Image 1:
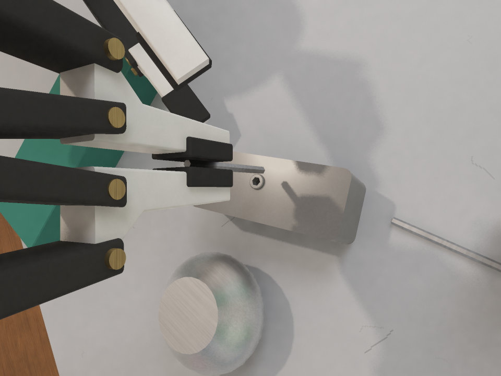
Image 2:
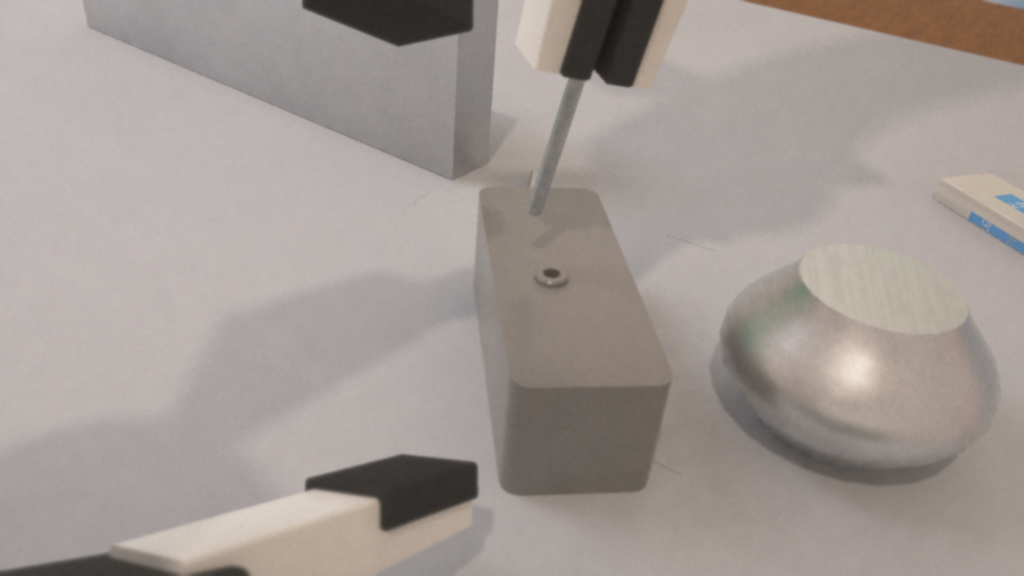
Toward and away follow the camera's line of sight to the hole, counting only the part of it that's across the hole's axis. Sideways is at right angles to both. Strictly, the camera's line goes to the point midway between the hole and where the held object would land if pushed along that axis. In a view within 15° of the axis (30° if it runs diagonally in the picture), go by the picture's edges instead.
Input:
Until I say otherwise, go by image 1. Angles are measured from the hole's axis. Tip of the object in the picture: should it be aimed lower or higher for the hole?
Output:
lower
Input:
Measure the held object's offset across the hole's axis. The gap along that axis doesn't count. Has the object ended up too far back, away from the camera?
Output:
No
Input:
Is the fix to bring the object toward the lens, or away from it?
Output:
Away from the lens, 5.9 mm.
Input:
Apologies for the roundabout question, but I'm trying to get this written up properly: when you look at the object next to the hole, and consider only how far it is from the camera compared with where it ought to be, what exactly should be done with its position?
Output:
Move it farther from the camera
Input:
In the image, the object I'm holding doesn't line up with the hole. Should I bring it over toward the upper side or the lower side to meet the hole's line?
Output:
lower
